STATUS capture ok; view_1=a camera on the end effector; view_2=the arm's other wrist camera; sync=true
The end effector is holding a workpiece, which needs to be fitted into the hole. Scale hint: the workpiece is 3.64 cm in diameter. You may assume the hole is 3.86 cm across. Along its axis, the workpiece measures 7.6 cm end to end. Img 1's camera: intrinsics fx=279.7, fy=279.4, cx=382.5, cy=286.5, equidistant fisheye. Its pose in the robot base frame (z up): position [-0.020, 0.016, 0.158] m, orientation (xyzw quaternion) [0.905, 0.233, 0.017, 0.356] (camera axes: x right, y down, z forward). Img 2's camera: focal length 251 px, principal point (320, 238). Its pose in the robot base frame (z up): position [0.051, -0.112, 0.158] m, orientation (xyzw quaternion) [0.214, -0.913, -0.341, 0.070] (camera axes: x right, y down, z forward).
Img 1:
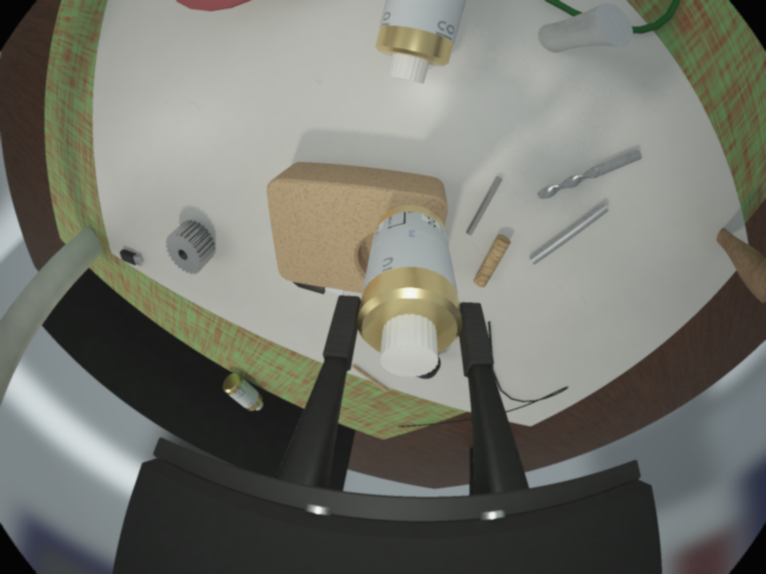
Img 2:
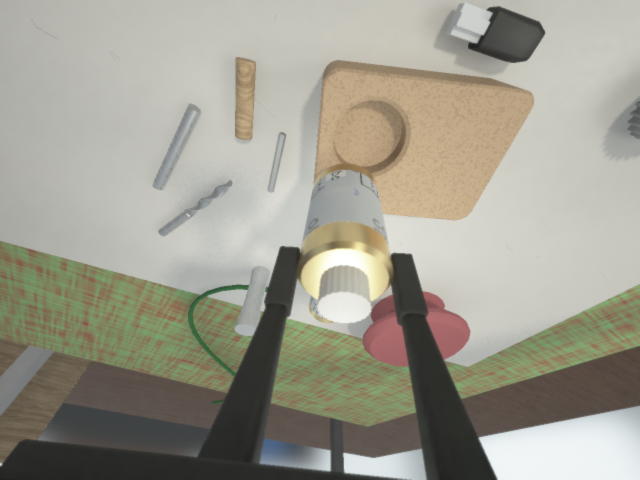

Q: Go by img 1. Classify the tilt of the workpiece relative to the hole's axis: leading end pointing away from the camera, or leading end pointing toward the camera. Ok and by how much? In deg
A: 0.6° away

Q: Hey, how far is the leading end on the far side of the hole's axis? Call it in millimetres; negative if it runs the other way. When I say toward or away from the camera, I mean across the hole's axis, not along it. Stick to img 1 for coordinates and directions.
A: -26

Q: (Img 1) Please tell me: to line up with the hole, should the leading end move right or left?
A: left

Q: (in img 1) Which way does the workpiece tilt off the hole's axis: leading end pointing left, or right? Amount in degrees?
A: 3.3° left
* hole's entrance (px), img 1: (388, 261)
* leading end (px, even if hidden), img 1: (410, 235)
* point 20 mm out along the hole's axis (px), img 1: (384, 283)
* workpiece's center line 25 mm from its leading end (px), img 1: (410, 263)
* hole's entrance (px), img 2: (369, 141)
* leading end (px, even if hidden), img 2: (344, 192)
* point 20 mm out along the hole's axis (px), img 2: (375, 156)
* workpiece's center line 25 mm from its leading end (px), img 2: (344, 218)
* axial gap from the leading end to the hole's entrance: 10 mm
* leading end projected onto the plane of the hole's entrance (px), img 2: (343, 184)
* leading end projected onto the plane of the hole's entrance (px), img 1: (411, 226)

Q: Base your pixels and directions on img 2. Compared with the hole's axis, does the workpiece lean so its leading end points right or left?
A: right

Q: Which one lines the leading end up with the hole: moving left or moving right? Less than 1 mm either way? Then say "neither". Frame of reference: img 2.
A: right
